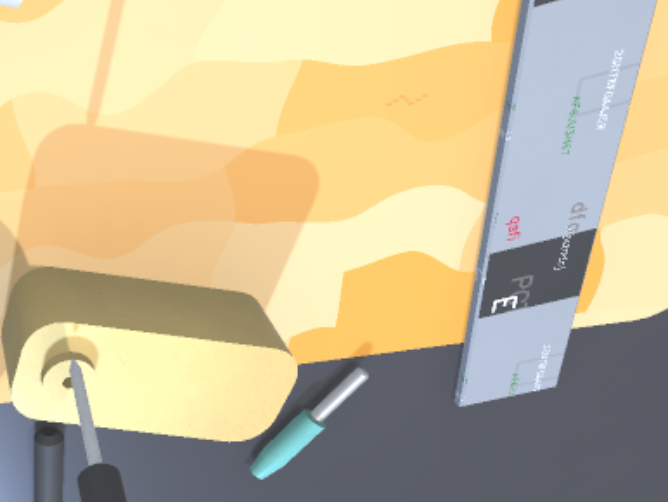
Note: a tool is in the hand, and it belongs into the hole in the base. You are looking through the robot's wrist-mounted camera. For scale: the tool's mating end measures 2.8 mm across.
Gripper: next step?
Tilt the tool's rear end 2° to the right and 6° nearer to the camera, pivoting on its leading end. Shift the tool 0.21 cm to the left and 0.65 cm further from the camera. Then push it straight in.
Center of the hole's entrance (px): (69, 382)
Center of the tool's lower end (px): (72, 358)
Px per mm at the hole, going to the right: 4.4
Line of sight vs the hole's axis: 36°
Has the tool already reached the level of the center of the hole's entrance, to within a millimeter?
Yes
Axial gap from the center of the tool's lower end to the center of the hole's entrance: 0.02 cm
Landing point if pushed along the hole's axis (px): (72, 358)
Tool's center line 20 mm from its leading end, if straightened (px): (87, 410)
